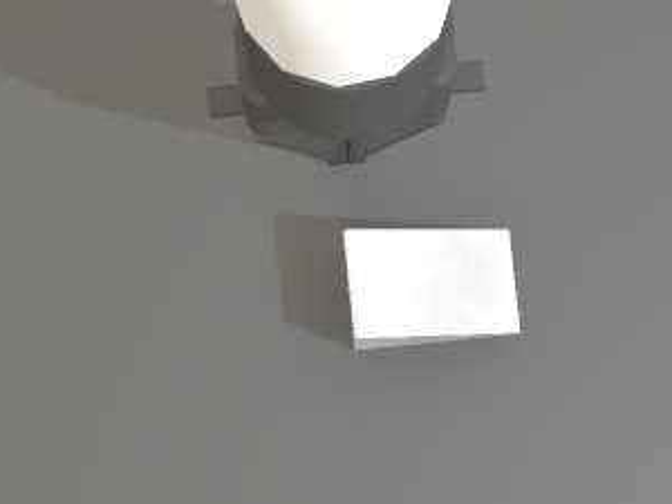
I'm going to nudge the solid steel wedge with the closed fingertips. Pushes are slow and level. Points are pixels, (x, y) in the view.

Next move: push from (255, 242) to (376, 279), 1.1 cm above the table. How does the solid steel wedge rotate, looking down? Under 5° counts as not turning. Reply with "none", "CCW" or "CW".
none
